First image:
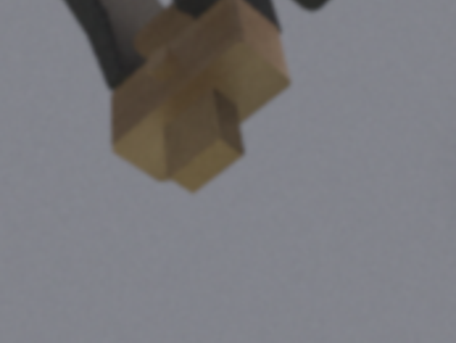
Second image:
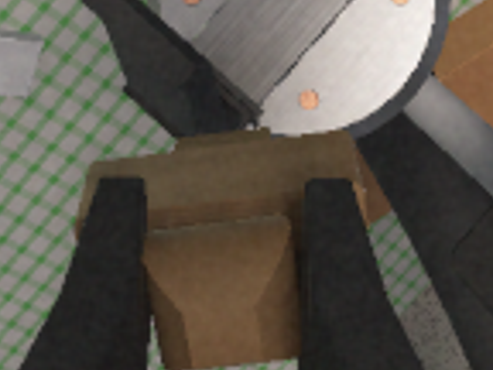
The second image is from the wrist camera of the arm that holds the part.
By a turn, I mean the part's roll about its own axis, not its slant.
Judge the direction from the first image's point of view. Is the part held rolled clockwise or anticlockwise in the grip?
clockwise
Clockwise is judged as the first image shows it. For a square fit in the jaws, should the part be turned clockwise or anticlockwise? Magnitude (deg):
8.9° anticlockwise
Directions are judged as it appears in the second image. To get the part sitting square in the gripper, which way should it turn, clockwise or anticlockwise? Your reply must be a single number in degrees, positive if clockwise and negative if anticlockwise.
+8.9
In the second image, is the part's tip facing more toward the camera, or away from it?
away
